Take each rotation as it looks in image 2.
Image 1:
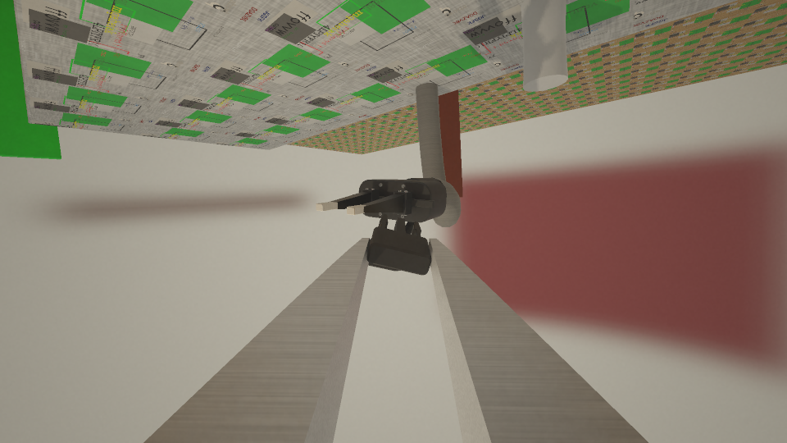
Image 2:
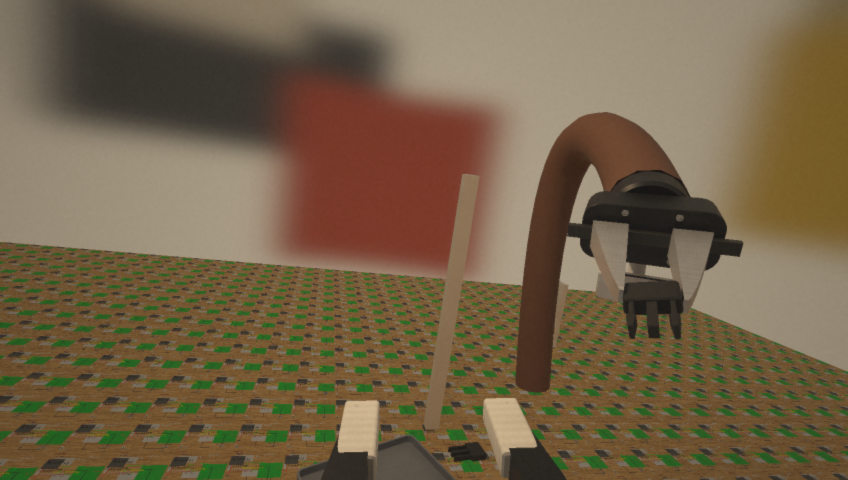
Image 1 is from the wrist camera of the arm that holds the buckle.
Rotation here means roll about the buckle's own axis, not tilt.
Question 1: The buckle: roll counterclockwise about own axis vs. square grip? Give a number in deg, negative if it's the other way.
14
